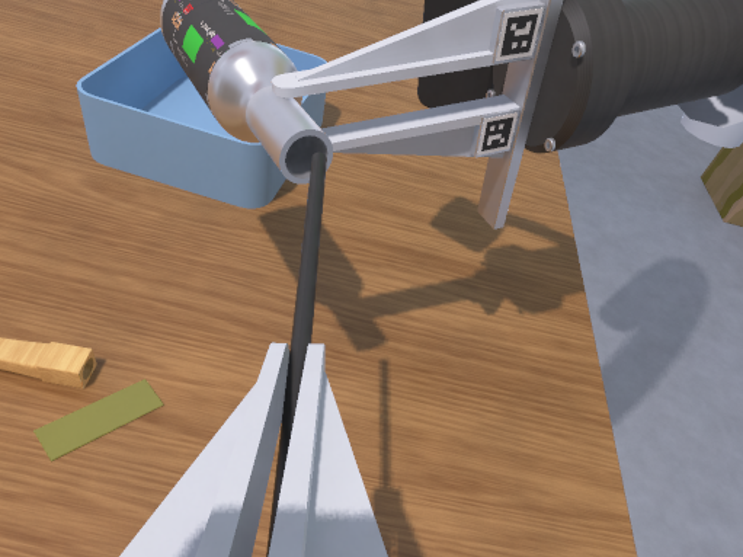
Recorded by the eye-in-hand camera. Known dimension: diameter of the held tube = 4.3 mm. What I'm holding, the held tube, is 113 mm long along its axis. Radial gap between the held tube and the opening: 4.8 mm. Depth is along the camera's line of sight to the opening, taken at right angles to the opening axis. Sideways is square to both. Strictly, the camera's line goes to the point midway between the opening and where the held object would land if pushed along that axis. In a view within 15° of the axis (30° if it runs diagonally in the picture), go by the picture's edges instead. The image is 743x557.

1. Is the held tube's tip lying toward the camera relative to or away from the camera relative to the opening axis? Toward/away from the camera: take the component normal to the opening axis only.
Toward
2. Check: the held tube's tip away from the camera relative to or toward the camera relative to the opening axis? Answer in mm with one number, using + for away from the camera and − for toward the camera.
-5.2
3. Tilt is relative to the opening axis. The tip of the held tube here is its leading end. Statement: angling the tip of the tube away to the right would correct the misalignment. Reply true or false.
false
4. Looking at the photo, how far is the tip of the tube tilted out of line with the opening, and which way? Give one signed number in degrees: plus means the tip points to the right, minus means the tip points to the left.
24°
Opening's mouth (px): [306, 157]
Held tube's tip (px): [319, 159]
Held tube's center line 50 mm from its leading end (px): [307, 283]
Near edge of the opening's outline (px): [293, 142]
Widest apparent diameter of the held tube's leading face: 15 px
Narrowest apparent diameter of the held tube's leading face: 13 px
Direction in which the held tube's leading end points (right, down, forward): [0.00, -0.79, 0.62]
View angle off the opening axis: 36°
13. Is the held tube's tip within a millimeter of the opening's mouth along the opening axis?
No
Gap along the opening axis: 11.6 mm
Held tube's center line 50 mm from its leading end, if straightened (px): [405, 263]
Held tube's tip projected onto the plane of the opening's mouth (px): [303, 140]
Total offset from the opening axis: 5.9 mm
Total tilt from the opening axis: 27°
